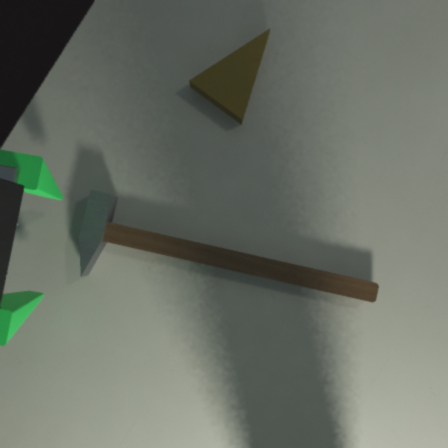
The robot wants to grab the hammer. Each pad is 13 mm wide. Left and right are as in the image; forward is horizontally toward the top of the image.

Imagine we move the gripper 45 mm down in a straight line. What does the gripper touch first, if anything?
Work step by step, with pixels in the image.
Path of the gripper's tip: (46, 245) to (66, 245)
Height above the table: 26 mm to -19 mm
After 26 mm, a finger hits the table at (61, 201).
Answer: The table
